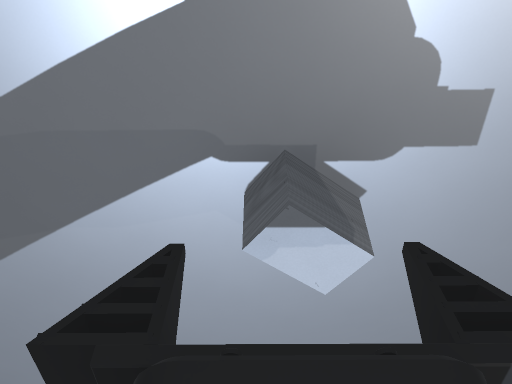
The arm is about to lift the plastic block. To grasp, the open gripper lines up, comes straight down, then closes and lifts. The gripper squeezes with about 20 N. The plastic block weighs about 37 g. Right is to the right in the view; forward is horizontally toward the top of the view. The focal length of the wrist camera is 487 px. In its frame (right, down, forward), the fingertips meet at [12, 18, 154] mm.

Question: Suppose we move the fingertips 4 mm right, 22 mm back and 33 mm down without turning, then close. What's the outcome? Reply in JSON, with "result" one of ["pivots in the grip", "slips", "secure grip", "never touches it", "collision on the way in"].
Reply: {"result": "secure grip"}

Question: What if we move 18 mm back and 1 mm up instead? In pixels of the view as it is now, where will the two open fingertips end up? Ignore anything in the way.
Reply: [189, 286] and [393, 285]

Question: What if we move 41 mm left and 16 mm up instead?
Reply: [37, 286] and [273, 285]
